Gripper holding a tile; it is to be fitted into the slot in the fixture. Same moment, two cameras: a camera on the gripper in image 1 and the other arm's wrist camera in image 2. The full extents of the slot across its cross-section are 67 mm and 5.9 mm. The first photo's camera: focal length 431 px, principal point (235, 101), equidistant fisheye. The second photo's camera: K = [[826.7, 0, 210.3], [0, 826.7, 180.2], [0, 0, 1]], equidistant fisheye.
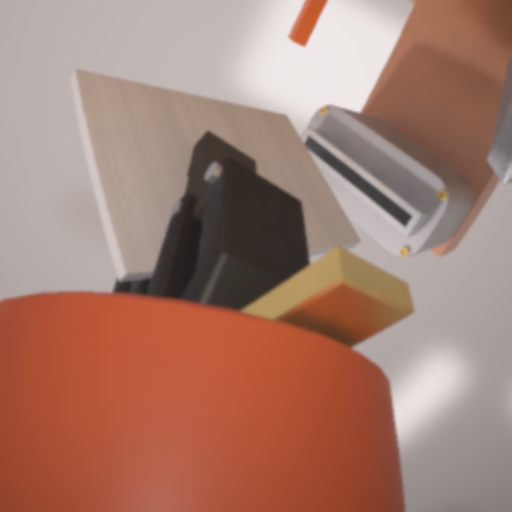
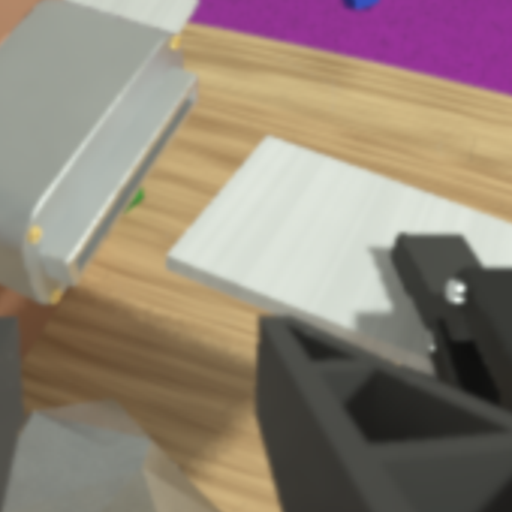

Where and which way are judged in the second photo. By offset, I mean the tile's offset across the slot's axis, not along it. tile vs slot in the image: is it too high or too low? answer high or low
high
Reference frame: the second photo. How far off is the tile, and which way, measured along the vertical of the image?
3 mm toward the top
